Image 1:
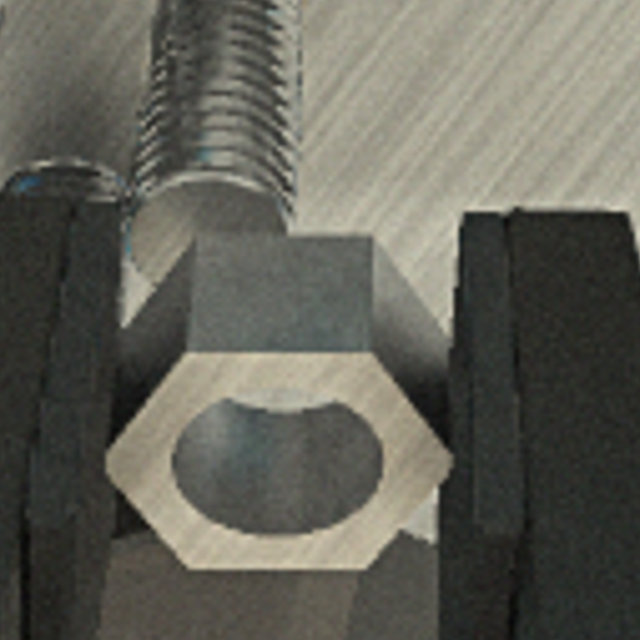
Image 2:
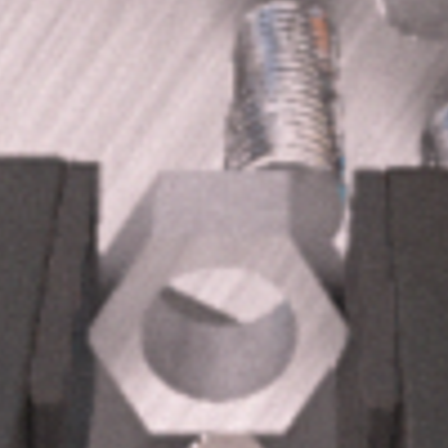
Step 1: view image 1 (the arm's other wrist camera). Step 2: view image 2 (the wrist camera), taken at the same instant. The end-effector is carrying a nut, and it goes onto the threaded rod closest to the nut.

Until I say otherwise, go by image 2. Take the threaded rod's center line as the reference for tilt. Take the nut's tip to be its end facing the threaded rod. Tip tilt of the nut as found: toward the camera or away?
As found, the tip is tilted 2° away from the camera.
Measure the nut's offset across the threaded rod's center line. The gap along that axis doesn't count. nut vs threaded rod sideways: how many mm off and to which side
5 mm, left
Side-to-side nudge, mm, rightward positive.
5 mm
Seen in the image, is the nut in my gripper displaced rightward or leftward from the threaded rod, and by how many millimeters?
Leftward, 5 mm
